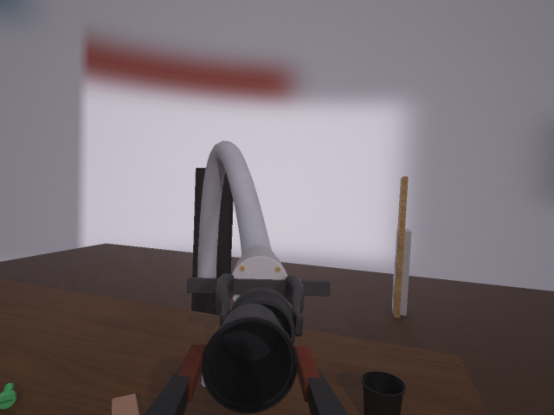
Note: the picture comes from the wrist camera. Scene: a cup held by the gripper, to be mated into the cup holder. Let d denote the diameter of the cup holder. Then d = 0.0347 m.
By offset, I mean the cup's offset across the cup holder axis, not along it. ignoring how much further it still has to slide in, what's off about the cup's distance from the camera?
it's too close
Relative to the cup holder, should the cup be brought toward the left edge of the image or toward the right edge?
It should be brought toward the right edge.
